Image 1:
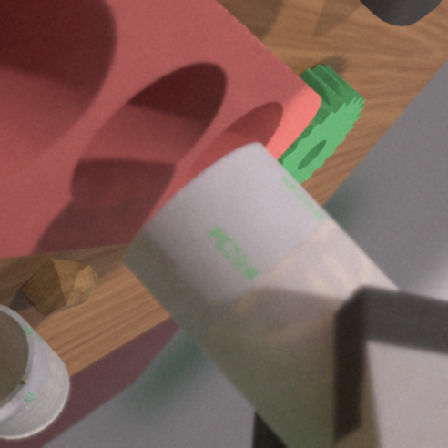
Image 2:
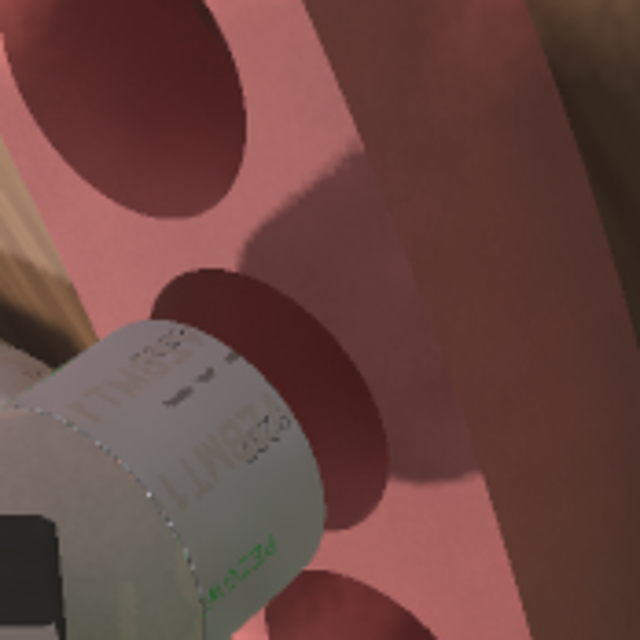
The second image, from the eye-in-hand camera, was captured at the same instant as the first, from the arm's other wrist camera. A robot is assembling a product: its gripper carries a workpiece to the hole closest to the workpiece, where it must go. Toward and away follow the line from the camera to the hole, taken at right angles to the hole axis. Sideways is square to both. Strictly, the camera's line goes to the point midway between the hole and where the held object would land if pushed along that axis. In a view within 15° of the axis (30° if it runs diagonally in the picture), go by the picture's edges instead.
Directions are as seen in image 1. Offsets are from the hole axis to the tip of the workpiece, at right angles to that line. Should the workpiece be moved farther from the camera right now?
No

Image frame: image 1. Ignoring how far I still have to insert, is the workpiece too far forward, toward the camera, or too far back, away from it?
It's too far back.

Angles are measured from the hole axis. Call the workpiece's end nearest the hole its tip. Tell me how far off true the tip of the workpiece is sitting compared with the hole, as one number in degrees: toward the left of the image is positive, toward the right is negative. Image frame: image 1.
-2°

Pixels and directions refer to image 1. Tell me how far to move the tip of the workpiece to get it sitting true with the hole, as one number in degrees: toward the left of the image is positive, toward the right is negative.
2°

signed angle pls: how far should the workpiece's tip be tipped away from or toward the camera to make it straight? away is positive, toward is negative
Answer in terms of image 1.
+4°

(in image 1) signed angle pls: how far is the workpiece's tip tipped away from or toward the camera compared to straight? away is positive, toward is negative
-4°

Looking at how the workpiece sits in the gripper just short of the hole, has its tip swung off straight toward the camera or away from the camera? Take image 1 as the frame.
Its tip has swung 4° toward the camera.

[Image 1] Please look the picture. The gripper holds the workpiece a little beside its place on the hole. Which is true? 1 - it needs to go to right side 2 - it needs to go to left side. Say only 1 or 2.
1
